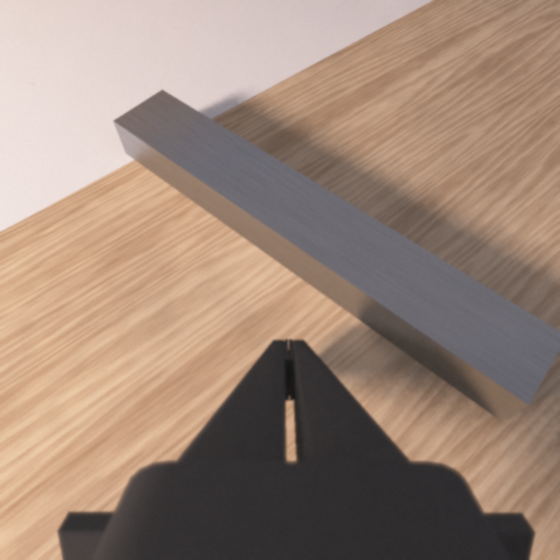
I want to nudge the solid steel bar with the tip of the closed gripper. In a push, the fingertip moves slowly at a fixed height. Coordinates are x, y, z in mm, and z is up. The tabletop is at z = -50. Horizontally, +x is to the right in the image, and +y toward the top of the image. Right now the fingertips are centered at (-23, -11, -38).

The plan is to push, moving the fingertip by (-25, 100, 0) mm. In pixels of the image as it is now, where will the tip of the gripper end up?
(238, 179)

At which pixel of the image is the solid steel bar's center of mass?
(302, 226)

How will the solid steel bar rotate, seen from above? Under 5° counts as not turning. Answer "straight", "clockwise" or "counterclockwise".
clockwise

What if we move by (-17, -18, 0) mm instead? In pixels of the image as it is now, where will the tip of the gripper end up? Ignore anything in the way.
(244, 400)

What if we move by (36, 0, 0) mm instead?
(376, 357)

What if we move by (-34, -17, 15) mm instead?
(196, 387)
